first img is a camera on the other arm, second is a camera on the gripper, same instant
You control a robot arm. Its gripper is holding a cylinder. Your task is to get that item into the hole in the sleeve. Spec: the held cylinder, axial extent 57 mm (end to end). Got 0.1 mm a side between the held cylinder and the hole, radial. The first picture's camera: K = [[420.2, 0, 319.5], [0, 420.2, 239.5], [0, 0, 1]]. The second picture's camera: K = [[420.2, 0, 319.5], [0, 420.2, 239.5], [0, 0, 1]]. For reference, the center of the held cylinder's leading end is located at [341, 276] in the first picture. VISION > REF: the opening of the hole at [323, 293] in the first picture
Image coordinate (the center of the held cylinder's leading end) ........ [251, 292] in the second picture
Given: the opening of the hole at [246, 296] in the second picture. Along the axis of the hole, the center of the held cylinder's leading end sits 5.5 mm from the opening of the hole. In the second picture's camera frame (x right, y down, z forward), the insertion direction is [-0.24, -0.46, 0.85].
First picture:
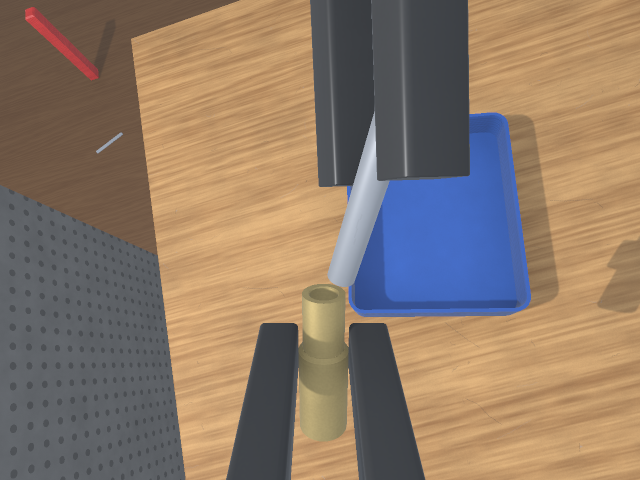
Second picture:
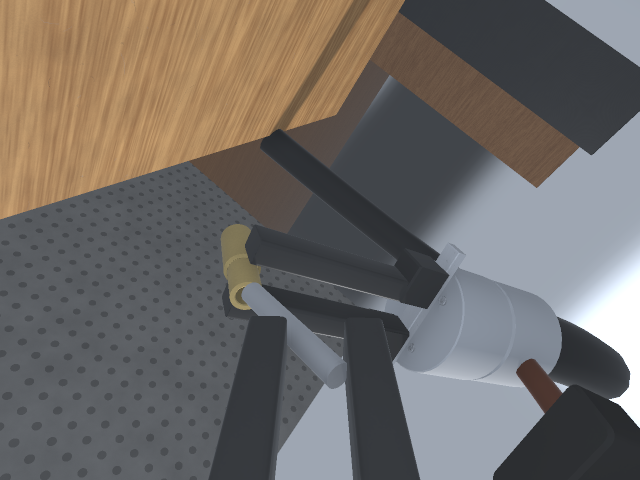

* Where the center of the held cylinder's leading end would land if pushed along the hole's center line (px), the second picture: [250, 285]
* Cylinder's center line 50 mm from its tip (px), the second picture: [324, 362]
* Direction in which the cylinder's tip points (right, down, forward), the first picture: [-0.20, 0.77, 0.60]
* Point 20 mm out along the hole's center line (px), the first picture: [323, 234]
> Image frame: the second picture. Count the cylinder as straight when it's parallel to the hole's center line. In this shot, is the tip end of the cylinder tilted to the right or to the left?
It's tilted to the left.
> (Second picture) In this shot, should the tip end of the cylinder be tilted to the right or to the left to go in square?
It should be tilted to the right.
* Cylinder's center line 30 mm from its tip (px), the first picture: [366, 198]
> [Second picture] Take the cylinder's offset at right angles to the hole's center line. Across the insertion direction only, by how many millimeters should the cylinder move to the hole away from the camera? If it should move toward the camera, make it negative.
+5.1 mm
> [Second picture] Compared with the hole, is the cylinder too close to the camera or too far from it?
Too close
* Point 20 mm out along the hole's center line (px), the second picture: [251, 326]
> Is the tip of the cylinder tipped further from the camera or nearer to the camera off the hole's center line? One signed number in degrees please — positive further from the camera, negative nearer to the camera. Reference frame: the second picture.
1
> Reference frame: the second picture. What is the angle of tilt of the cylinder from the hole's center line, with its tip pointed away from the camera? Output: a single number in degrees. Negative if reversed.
1
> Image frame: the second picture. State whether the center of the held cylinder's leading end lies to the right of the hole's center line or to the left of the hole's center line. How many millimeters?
Right, 2.2 mm
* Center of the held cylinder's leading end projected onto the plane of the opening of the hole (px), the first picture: [340, 292]
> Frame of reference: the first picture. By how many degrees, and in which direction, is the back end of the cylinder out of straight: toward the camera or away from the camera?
18°, toward the camera
